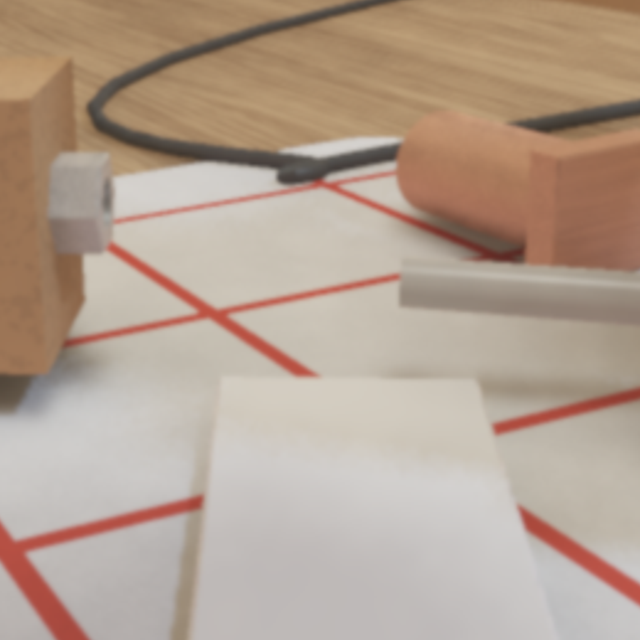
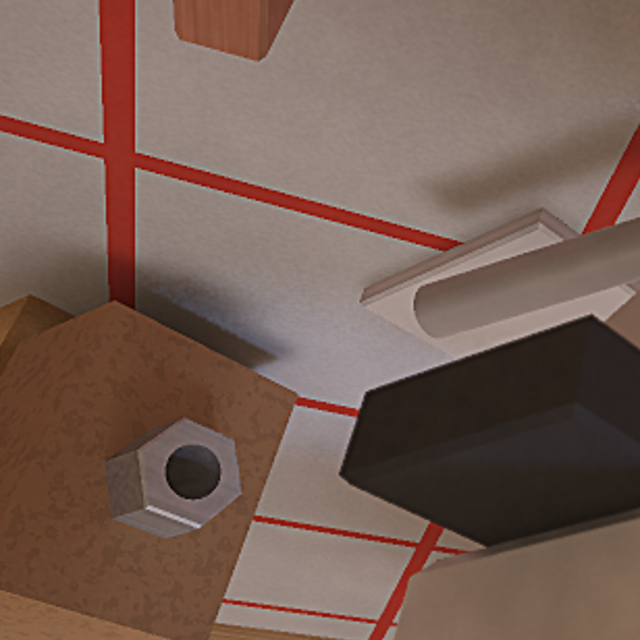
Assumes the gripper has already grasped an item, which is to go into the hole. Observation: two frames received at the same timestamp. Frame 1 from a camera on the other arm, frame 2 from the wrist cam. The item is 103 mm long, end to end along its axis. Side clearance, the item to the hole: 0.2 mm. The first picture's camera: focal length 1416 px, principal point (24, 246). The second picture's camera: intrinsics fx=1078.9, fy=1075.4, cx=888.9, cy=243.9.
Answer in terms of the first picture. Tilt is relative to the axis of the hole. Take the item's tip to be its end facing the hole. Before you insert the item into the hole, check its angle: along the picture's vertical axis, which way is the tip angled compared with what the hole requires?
Up
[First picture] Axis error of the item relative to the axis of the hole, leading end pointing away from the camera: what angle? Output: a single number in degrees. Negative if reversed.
+5
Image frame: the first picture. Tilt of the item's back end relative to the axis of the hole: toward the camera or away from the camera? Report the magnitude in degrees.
5° toward
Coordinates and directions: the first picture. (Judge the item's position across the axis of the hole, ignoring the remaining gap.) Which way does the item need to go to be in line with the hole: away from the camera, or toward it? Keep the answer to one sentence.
It needs to go toward the camera.
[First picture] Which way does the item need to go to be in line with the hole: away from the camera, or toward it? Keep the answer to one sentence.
It needs to go toward the camera.
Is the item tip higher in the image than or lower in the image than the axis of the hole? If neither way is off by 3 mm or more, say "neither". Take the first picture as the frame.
Lower
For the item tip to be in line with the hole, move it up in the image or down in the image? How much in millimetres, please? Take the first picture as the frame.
11.3 mm up
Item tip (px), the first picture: (400, 282)
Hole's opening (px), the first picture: (107, 202)
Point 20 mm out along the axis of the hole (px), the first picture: (243, 202)
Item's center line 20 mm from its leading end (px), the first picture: (547, 292)
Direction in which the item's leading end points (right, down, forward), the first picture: [-0.95, -0.07, 0.31]
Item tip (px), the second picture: (434, 311)
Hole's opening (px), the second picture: (193, 471)
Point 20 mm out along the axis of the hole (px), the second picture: (293, 438)
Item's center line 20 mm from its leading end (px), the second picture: (564, 271)
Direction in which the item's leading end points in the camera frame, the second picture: [-0.92, 0.27, 0.28]
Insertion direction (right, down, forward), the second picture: [-0.88, 0.29, 0.36]
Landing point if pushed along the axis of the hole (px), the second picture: (219, 390)
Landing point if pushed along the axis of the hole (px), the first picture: (112, 278)
